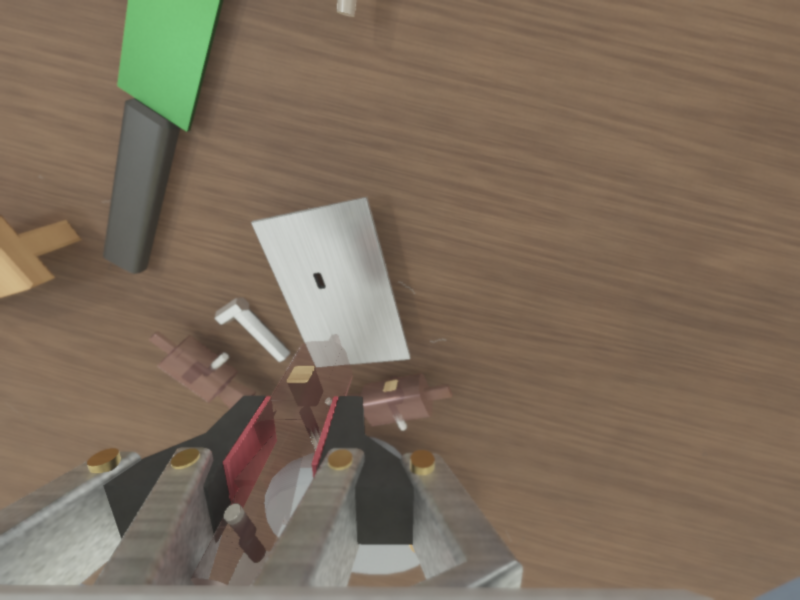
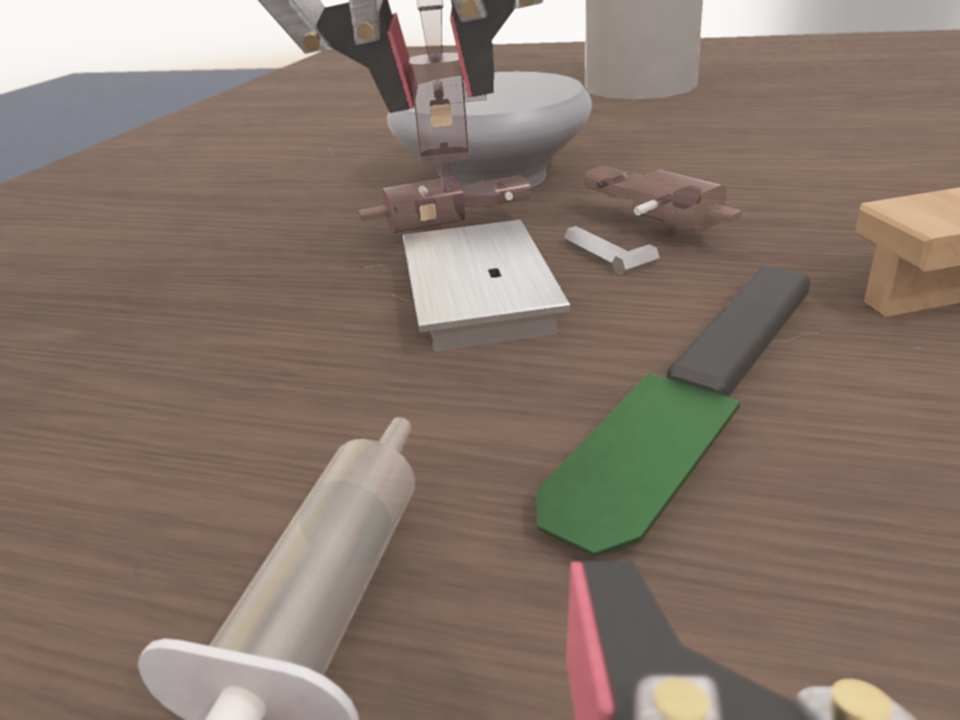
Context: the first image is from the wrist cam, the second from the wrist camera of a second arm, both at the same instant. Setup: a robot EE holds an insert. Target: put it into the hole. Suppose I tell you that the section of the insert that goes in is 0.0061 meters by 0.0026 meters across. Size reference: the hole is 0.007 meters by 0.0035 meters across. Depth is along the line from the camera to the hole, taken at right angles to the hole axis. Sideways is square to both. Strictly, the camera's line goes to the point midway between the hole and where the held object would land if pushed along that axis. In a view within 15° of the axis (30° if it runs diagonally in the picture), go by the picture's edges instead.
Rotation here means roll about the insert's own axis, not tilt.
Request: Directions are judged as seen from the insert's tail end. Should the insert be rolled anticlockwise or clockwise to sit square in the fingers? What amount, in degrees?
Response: clockwise, 9°
